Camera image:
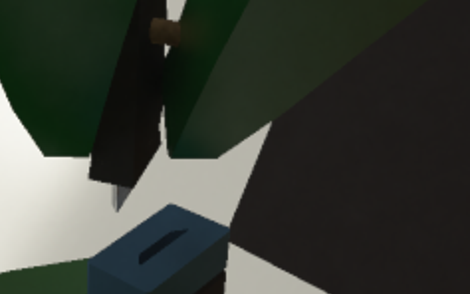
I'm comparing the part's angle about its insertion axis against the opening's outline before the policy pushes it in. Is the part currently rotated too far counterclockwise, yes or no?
Yes.
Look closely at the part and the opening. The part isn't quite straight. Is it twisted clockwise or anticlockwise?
anticlockwise
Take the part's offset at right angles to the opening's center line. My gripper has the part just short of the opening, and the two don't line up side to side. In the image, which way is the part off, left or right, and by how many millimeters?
Left, 6 mm
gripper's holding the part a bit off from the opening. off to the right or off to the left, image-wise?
to the left
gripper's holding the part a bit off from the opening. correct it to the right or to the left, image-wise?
to the right
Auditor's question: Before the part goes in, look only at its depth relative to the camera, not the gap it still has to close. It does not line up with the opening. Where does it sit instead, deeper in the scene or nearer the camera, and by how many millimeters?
Deeper in the scene, 6 mm
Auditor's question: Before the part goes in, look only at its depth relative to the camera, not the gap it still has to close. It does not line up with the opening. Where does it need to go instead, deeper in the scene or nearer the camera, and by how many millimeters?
Nearer the camera, 6 mm
